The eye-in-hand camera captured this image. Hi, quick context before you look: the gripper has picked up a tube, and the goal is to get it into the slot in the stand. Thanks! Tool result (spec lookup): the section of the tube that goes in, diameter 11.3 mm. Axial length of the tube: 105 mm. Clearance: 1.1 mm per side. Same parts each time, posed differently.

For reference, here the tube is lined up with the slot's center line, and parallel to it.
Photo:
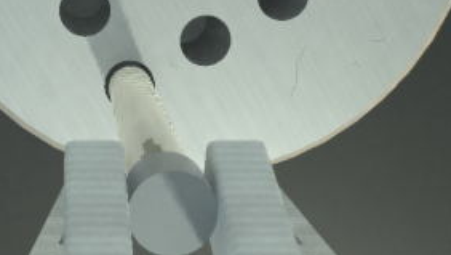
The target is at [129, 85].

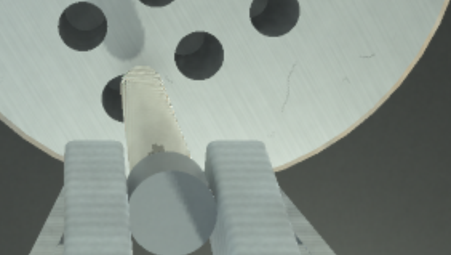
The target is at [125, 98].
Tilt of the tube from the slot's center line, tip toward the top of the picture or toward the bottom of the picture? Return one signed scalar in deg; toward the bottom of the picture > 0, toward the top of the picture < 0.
0
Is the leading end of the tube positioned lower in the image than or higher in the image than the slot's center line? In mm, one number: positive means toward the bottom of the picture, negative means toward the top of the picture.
-5.3
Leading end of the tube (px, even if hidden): [141, 86]

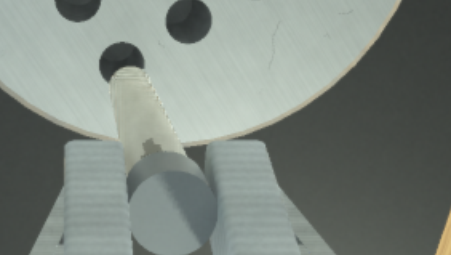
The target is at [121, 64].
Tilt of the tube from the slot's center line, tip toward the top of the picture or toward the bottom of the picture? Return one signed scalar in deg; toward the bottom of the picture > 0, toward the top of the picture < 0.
1
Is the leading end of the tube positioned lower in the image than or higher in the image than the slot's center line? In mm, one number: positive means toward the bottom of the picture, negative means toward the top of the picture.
1.2
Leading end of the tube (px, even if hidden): [130, 86]

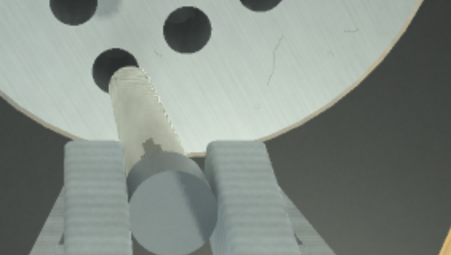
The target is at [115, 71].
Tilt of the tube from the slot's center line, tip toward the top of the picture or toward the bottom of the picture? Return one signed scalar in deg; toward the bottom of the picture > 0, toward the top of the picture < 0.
4
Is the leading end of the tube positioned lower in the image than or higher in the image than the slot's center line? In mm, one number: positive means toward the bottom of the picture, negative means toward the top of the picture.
-0.3
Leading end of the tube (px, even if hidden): [130, 86]

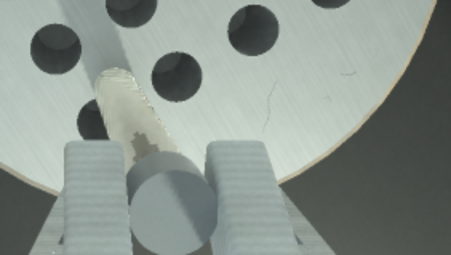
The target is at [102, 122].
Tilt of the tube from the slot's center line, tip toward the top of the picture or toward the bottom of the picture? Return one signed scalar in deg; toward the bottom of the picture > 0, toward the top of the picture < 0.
0
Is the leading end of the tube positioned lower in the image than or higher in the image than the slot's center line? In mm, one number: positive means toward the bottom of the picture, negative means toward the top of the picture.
-9.3
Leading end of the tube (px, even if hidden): [115, 88]

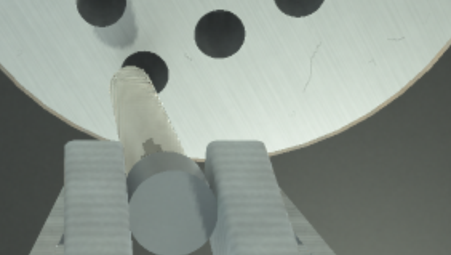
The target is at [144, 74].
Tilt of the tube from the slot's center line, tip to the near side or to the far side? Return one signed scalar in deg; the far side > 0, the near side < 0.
11
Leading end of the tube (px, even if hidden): [130, 86]

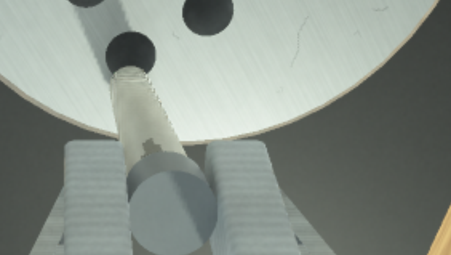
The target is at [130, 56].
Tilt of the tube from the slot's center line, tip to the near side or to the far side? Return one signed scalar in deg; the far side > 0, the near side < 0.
9
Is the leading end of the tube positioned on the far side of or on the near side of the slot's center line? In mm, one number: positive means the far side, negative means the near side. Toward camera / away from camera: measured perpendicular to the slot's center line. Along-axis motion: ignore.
7.2
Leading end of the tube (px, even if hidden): [130, 86]

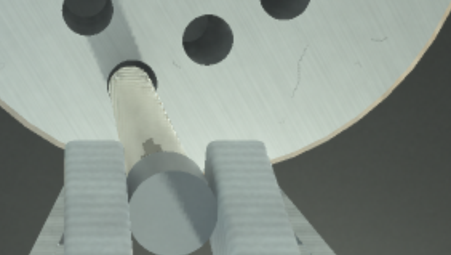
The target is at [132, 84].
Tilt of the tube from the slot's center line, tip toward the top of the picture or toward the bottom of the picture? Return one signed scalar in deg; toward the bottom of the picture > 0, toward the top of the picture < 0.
0
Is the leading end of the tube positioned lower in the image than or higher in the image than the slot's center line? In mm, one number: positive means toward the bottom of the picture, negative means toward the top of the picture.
0.1
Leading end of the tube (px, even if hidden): [130, 86]
